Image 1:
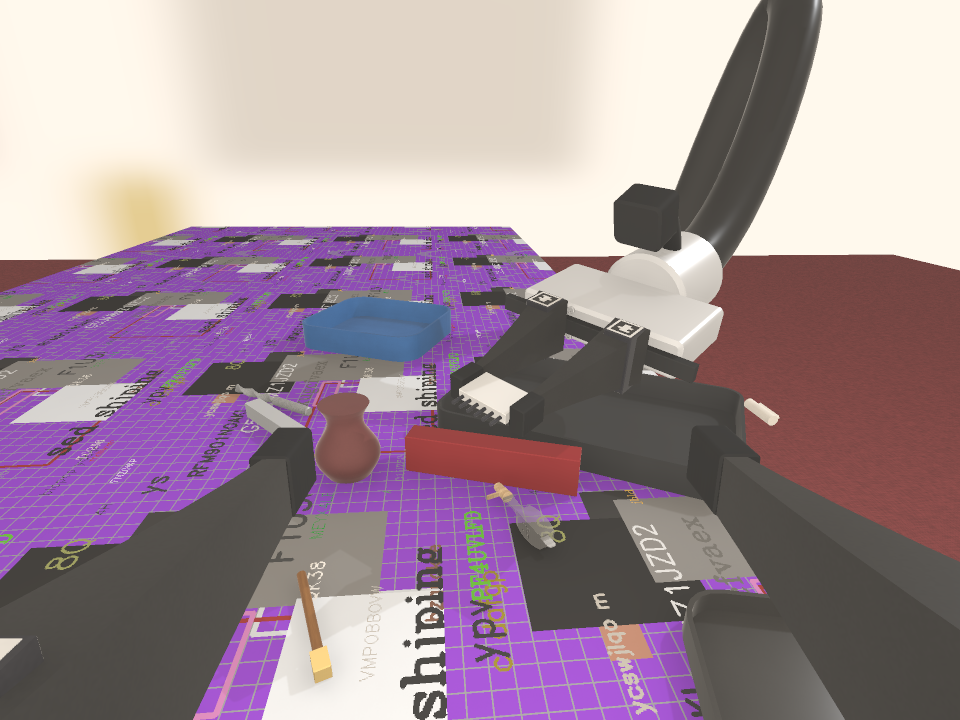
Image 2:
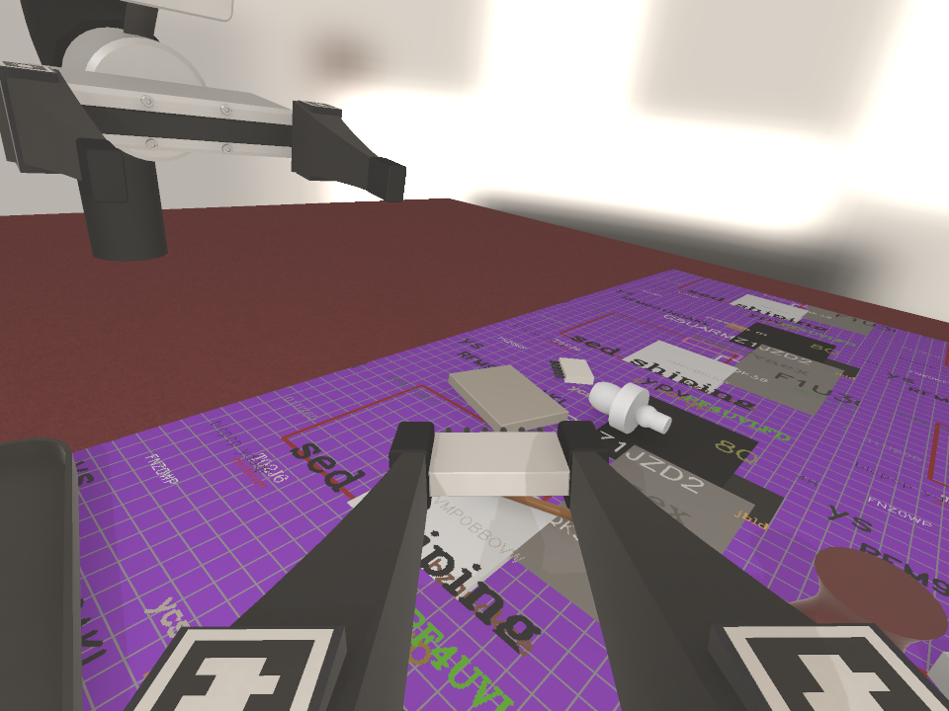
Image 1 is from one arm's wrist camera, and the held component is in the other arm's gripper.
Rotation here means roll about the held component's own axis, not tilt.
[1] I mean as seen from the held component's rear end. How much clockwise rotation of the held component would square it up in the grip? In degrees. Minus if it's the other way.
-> 0
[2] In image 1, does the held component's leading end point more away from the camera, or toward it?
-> toward
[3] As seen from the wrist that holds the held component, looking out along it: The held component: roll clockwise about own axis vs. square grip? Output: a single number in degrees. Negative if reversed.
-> 0
